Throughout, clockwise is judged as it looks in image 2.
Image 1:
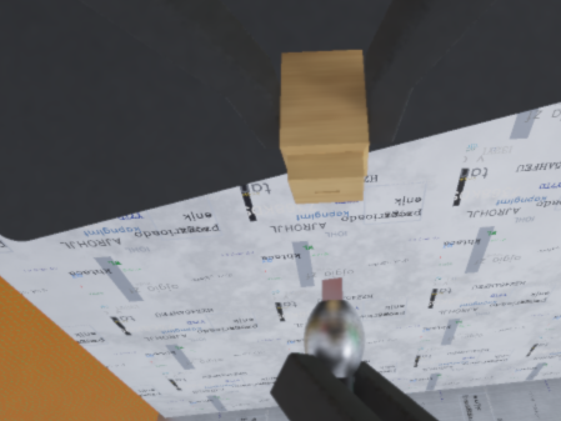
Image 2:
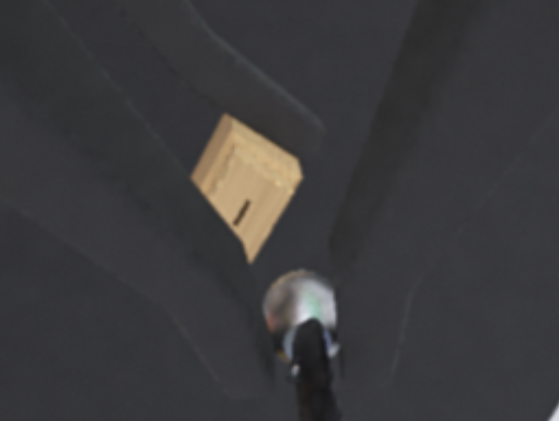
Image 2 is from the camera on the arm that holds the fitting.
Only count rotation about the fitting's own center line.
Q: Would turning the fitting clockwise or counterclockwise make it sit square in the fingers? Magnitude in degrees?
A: Counterclockwise, 20°
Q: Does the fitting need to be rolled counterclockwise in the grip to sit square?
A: Yes
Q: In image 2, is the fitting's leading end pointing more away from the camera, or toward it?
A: Away
